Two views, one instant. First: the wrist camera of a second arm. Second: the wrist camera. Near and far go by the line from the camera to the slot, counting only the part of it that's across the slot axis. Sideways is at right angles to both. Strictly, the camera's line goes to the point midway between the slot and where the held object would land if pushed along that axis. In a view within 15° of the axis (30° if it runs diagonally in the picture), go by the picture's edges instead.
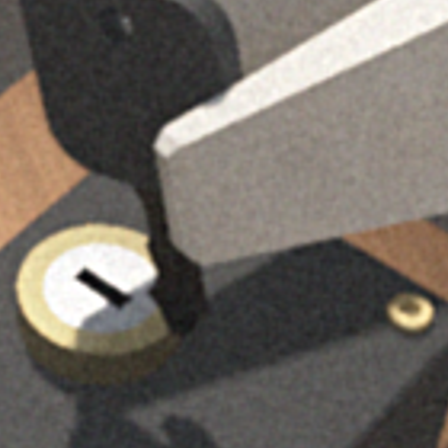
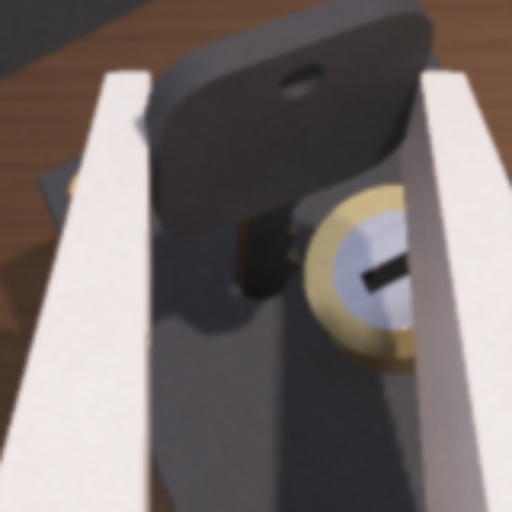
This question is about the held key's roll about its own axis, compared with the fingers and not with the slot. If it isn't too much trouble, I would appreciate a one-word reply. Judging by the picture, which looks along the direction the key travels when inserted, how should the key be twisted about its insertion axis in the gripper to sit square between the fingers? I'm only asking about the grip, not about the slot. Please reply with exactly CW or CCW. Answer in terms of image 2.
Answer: CW
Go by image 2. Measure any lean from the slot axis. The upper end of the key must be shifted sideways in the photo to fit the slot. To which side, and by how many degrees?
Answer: Left, 17°
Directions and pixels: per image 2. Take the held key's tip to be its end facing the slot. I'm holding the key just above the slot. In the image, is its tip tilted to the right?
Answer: No
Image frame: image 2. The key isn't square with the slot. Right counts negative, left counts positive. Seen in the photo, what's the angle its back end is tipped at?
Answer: -17°
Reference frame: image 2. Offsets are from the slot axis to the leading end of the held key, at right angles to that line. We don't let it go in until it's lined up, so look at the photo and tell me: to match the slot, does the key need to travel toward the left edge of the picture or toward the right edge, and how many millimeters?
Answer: Toward the right edge, 12.0 mm
